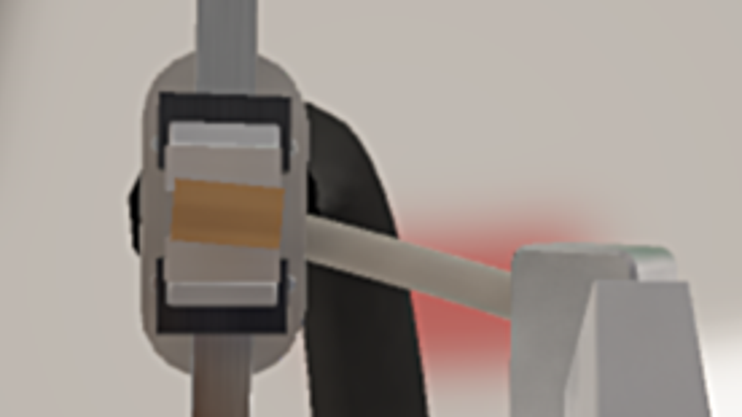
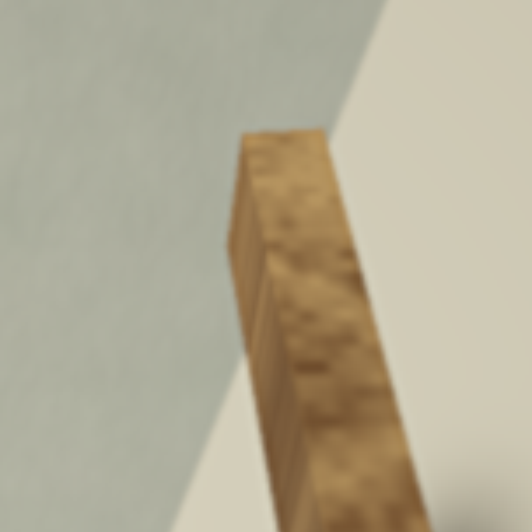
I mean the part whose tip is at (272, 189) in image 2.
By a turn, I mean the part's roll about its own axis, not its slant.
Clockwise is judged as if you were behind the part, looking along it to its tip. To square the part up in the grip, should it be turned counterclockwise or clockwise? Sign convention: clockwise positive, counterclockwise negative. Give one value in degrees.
4
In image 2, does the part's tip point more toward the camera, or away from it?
Away
